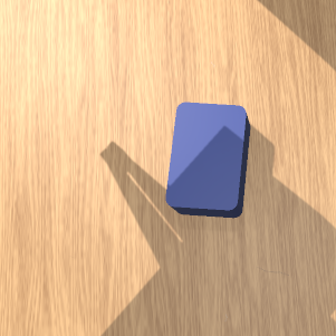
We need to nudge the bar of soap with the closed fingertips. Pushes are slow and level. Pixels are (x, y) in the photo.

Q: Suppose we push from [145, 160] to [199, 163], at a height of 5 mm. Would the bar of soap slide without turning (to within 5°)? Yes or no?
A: Yes
